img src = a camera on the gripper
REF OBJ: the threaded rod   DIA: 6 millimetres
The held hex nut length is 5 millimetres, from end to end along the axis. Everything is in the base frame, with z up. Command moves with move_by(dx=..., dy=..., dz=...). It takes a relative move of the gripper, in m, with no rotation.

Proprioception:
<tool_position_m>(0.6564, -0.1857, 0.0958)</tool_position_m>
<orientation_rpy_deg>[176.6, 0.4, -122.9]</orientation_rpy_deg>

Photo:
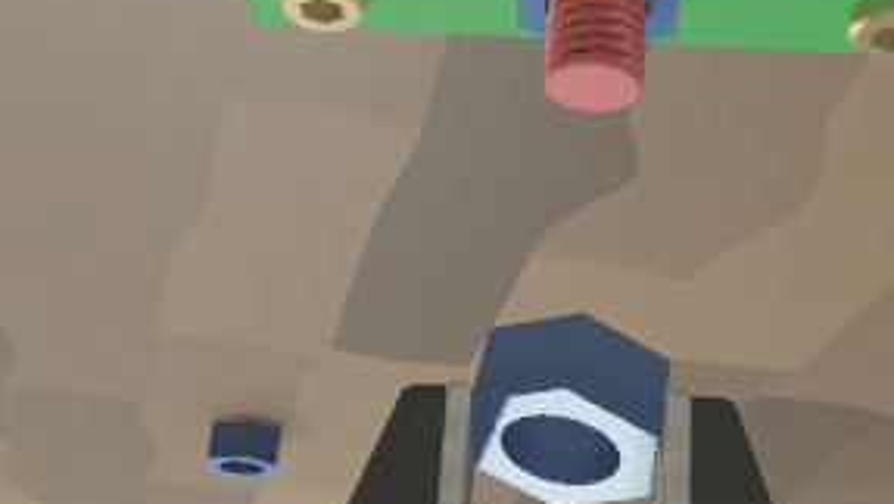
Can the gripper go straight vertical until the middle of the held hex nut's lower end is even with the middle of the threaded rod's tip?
move_by(dx=0.0000, dy=0.0000, dz=-0.0178)
